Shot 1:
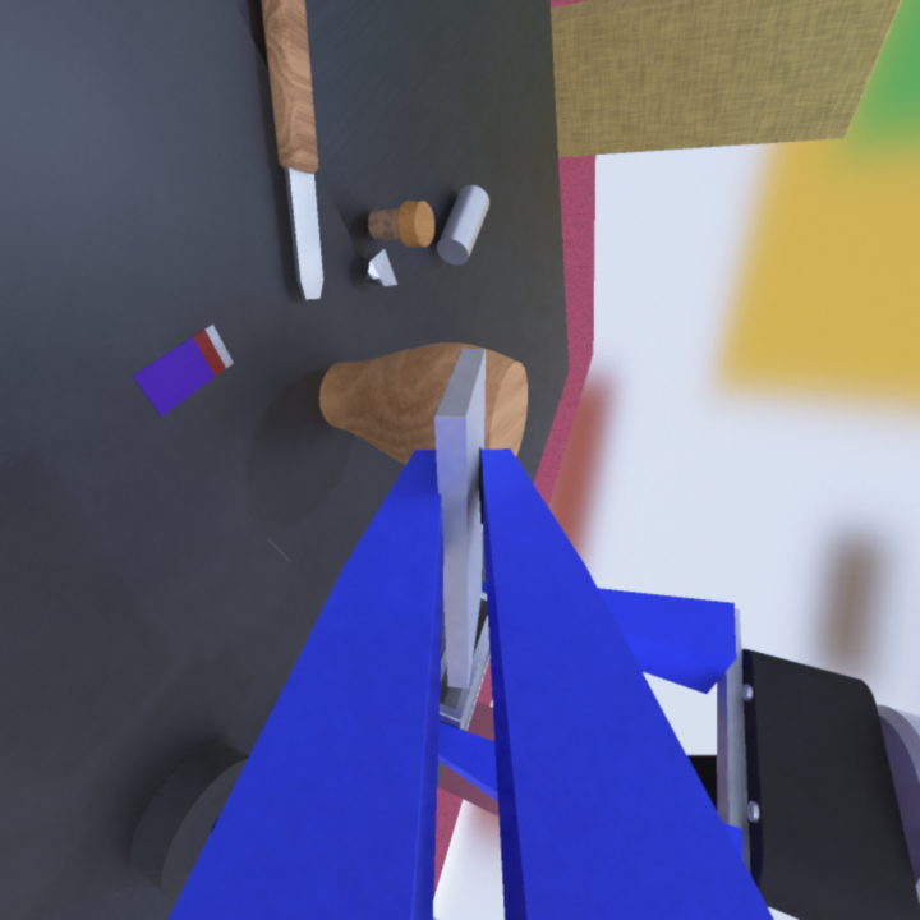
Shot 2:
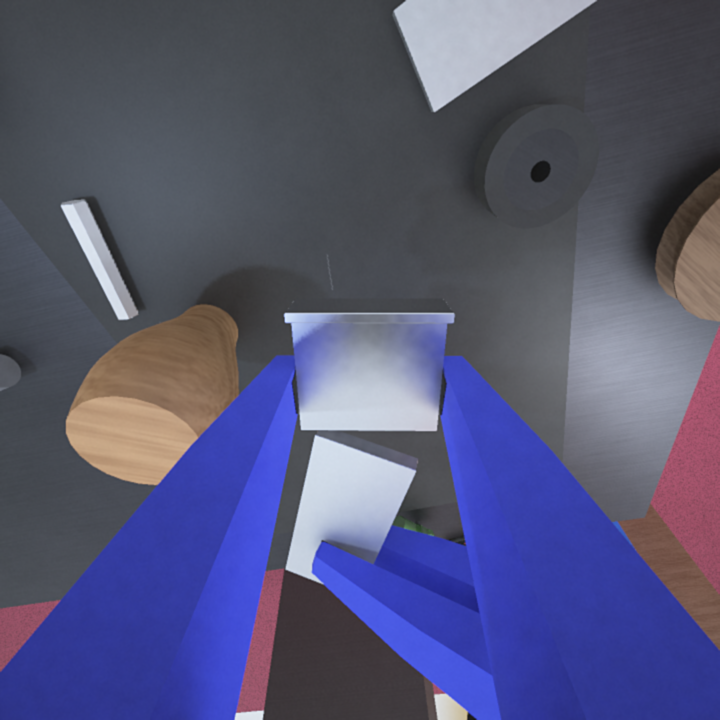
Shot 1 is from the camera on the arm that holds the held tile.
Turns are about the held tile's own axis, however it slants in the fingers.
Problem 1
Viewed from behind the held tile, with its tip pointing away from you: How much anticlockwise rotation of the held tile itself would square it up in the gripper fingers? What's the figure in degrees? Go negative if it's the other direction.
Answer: +8

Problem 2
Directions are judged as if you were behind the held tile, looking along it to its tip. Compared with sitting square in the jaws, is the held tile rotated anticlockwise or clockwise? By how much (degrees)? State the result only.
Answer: 8° clockwise

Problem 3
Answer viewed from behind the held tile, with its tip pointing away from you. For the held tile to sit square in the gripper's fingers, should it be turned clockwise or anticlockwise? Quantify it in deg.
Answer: 8° anticlockwise
